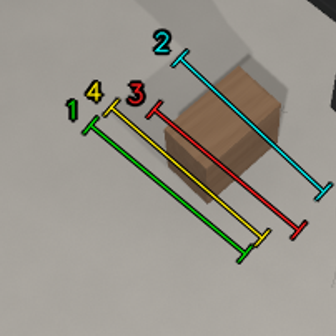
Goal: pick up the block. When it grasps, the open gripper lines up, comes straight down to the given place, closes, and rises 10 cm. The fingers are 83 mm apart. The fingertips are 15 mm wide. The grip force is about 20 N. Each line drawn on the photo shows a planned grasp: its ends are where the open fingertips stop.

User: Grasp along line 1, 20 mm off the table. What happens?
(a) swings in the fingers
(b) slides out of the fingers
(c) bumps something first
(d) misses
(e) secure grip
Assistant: d
